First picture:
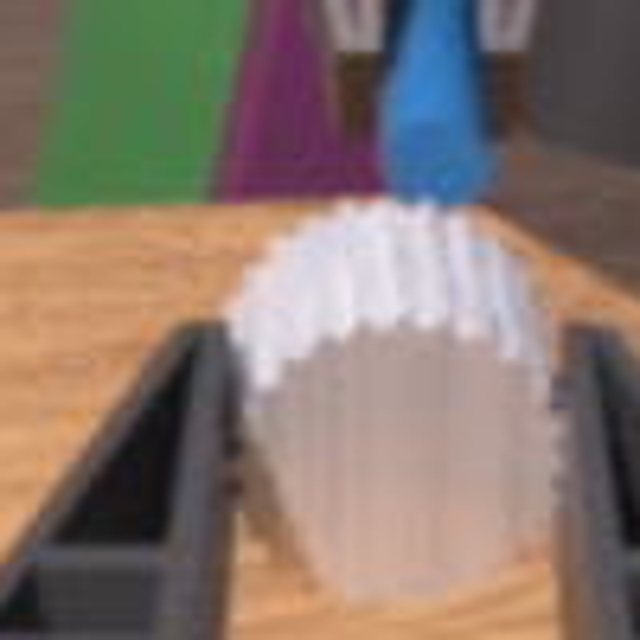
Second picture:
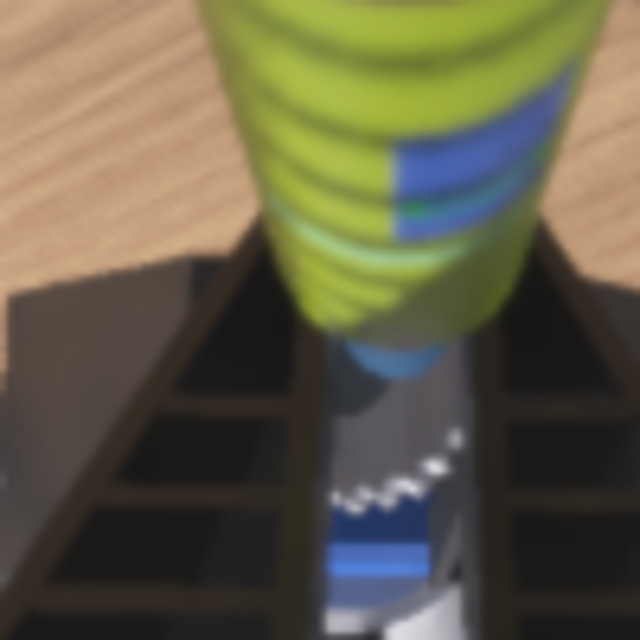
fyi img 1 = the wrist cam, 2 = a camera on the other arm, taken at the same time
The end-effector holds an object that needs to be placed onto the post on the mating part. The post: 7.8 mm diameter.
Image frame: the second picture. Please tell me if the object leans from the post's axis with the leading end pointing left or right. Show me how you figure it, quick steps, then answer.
Leading end at (343, 363)
10 mm back along its center line: (351, 376)
If it were straight, that would be at (345, 374)
The difference has a component of 6.7 px right
At about 12.39 px/mm, that's 6.7 / 12.39 = 0.5 mm
Its tail end leans asin(0.5 / 10) = 3° that way, so its leading end points left
Final answer: Left

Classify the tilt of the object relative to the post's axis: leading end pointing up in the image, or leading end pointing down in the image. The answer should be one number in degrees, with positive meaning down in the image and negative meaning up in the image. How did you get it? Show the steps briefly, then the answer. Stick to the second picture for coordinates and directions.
Leading end at (343, 363)
10 mm back along its center line: (351, 376)
If it were straight, that would be at (345, 374)
The difference has a component of 1.5 px down in the image
At about 12.54 px/mm, that's 1.5 / 12.54 = 0.1 mm
Its tail end leans asin(0.1 / 10) = 1° that way, so its leading end points up in the image
Final answer: -1

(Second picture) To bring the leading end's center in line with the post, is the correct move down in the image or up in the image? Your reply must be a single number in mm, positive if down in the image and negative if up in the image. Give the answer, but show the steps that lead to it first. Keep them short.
Leading end at (343, 363), post at (398, 319)
Gap along the axis ≈ 26.5 mm
Pushed straight on, it lands at (335, 327)
Its miss has a component of 8.3 px down in the image
Scale that way ≈ 14.83 px/mm
Offset = 8.3 / 14.83 = 0.6 mm
Final answer: -0.6

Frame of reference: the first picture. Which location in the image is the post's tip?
(434, 166)

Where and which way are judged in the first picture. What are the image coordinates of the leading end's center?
(381, 338)

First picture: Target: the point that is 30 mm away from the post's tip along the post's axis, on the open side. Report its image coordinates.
(448, 373)

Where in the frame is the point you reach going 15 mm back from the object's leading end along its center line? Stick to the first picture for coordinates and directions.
(398, 460)

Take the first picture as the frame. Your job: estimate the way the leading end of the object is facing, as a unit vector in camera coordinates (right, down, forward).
[-0.09, -0.38, 0.92]

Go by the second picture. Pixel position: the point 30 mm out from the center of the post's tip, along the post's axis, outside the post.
(398, 360)

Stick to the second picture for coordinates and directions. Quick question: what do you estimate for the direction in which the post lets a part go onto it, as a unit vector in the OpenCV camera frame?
[0.02, -0.26, -0.96]

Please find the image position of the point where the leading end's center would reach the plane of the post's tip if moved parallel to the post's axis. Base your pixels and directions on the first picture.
(377, 159)

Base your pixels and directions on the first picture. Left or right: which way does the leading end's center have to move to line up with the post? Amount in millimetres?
Right, 4.2 mm

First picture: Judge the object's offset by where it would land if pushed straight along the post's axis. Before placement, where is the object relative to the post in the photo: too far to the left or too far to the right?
It's too far to the left.
